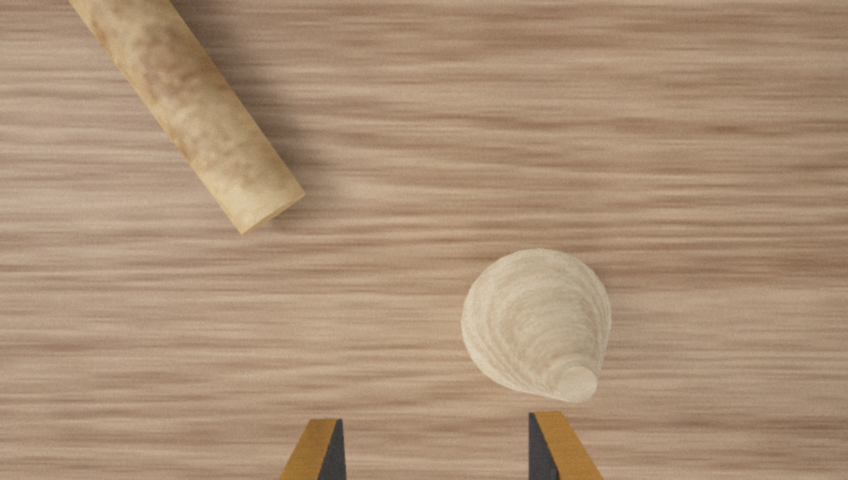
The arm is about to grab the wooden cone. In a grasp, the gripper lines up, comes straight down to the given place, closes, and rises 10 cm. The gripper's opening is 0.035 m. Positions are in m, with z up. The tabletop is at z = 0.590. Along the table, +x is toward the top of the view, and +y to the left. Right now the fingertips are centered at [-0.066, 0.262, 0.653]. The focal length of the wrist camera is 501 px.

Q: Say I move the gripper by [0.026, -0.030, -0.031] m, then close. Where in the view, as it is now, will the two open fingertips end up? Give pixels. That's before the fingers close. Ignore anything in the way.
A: [486, 288] and [630, 283]

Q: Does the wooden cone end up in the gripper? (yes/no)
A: no
